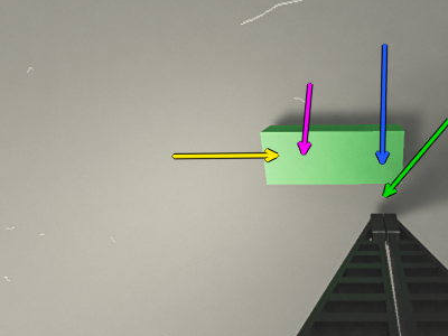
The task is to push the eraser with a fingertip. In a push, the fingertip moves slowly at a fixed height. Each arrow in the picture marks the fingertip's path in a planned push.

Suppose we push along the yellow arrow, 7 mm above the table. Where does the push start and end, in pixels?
From [174, 156] to [275, 155]

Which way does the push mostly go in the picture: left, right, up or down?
right

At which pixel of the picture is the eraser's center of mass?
[334, 153]

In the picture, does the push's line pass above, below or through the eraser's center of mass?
Through it

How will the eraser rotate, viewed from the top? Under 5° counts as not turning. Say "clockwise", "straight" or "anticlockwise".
straight
